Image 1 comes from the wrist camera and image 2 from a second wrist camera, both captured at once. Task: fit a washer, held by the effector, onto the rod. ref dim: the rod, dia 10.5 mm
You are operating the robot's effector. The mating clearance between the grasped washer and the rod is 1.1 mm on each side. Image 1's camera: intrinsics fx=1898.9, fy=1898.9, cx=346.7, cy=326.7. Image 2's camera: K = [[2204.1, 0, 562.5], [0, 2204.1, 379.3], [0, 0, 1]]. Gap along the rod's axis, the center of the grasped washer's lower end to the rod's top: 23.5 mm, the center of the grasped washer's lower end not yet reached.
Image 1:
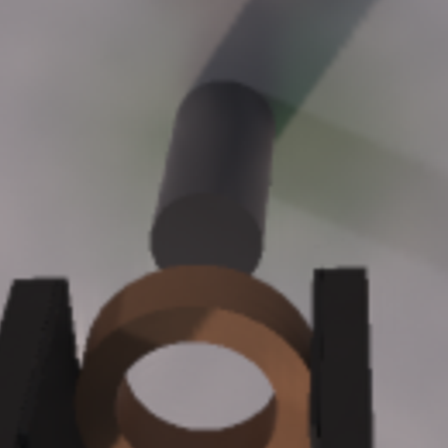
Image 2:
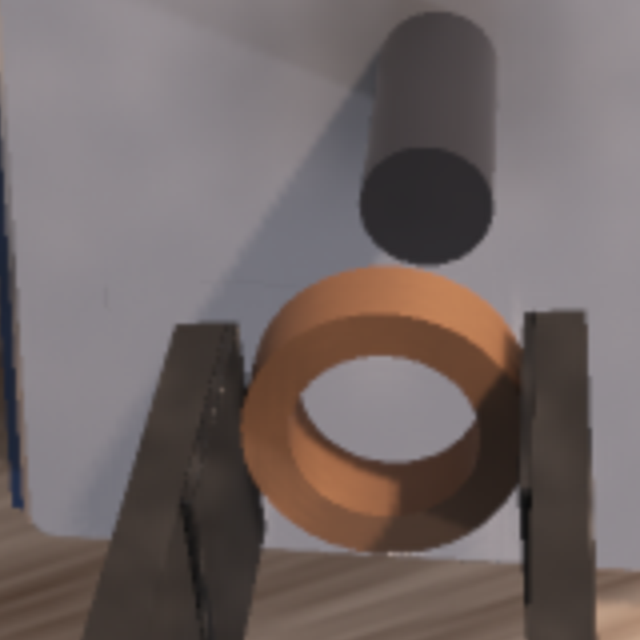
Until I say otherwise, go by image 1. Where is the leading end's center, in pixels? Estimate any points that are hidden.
(202, 365)
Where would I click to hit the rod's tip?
(206, 244)
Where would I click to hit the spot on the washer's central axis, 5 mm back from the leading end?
(198, 399)
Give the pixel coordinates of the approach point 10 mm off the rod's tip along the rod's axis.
(197, 297)
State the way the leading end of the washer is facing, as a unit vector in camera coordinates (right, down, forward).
[0.00, -0.52, 0.85]
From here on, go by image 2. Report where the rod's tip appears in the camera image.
(426, 207)
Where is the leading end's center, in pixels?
(391, 385)
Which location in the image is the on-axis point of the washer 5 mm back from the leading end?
(386, 424)
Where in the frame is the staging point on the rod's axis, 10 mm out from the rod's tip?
(420, 271)
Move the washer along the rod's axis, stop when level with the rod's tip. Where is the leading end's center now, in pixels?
(407, 222)
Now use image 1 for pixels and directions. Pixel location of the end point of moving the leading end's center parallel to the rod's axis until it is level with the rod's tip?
(222, 231)
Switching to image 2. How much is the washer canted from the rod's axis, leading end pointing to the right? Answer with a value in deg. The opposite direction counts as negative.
1
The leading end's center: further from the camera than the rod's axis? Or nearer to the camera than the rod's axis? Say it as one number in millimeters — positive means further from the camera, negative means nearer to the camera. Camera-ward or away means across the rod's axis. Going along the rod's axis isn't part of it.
1
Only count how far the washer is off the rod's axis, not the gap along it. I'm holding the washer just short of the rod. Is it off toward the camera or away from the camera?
It's off away from the camera.
